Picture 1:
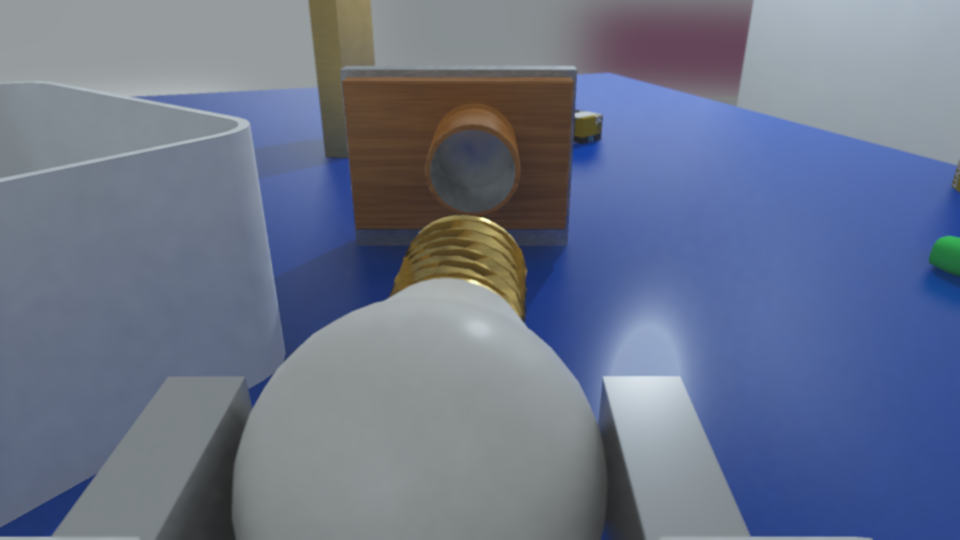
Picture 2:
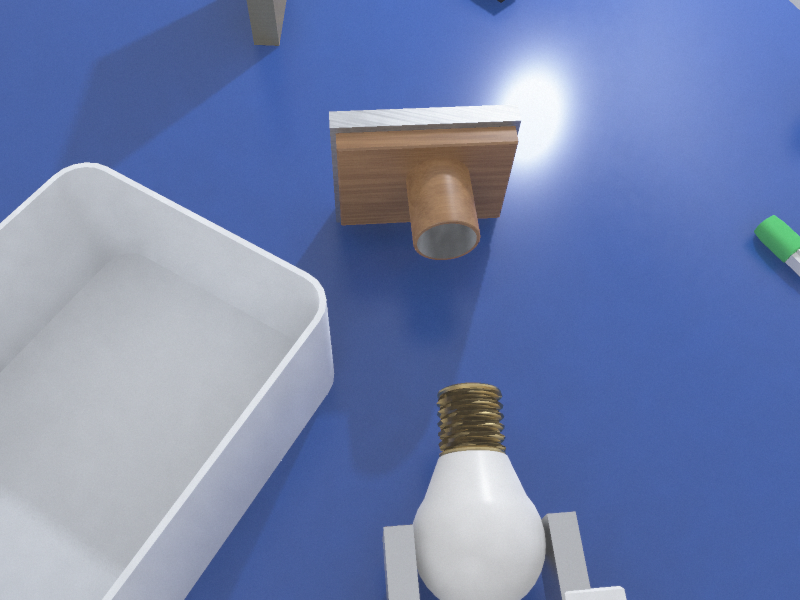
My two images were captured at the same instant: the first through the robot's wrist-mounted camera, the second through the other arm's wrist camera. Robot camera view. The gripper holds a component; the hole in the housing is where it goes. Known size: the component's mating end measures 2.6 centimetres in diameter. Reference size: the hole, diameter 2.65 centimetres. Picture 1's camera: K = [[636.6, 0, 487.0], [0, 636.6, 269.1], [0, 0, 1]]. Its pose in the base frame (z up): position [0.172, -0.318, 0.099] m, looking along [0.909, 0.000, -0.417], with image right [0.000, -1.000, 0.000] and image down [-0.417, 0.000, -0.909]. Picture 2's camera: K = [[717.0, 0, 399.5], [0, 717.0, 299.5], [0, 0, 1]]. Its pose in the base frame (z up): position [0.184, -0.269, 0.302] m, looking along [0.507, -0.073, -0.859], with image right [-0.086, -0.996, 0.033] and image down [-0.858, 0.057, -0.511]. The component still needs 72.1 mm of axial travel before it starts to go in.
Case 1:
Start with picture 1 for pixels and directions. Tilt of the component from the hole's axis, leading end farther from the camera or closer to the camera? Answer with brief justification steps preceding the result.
If it were straight, the component would be seen about 25° from end-on
It's seen about 30° from end-on
Its back end leans 30 - 25 = 5° farther from the camera, so its leading end points closer to the camera
Answer: closer

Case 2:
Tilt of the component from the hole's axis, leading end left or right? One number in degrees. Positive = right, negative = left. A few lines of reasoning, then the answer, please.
Leading end at [465, 268]
50 mm back along its center line: [431, 444]
If it were straight, that would be at [453, 419]
The difference has a component of 21.2 px left
At about 7.2 px/mm, that's 21.2 / 7.2 = 2.9 mm
Its back end leans asin(2.9 / 50) = 3° that way, so its leading end points right
Answer: 3
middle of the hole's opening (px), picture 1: [472, 172]
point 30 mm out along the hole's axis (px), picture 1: [470, 203]
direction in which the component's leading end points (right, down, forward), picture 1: [0.07, -0.50, 0.86]
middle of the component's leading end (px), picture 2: [468, 392]
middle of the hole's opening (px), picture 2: [446, 241]
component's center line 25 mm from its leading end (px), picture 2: [472, 455]
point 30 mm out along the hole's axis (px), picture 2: [455, 299]
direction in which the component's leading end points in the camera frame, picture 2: [-0.02, -0.90, 0.43]
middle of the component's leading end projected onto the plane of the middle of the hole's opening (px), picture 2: [446, 241]
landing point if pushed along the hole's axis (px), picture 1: [472, 172]
